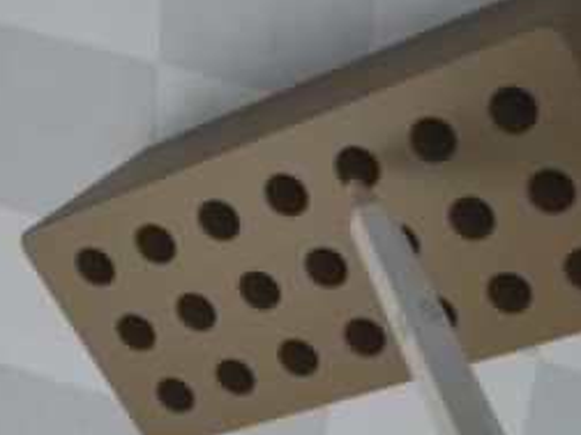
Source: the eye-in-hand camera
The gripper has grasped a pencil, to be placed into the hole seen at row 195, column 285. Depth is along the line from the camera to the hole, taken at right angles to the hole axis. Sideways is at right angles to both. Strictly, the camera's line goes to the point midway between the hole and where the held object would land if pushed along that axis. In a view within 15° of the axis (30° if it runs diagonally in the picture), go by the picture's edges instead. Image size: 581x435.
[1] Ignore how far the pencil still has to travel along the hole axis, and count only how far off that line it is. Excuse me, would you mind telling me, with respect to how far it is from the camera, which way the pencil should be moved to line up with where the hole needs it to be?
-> Farther from the camera
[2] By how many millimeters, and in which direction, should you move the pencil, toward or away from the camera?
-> 14.9 mm away from the camera
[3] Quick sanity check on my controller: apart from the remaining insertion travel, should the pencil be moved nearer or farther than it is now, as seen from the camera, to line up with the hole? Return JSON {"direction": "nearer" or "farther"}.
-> {"direction": "farther"}
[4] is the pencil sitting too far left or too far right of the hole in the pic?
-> too far right
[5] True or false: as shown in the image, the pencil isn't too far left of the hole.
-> True
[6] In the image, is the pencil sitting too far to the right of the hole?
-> Yes
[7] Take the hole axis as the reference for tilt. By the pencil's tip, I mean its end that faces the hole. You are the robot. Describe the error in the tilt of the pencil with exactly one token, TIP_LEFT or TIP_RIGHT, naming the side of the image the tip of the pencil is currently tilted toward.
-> TIP_LEFT
